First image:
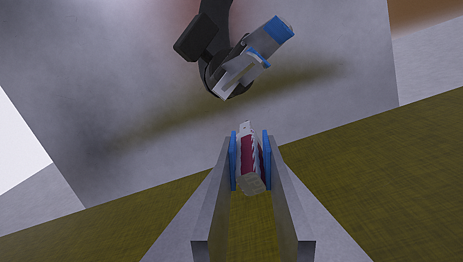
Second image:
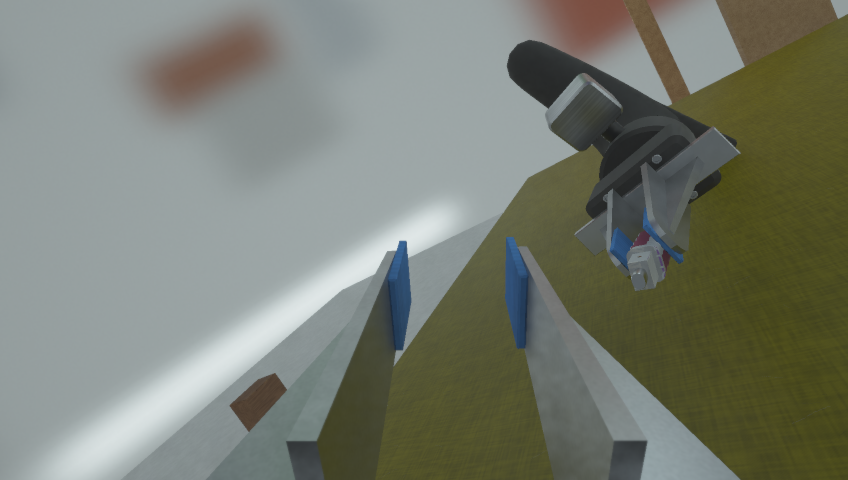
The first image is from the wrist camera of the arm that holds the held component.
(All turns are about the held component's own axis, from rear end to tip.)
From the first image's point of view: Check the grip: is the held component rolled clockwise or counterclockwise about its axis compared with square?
counterclockwise

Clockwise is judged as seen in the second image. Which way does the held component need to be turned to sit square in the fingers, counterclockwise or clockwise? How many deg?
25° counterclockwise

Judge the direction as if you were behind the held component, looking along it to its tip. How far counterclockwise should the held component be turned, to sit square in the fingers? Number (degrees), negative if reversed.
-25

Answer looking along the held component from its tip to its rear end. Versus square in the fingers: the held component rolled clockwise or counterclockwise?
clockwise

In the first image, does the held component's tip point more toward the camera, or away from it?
away
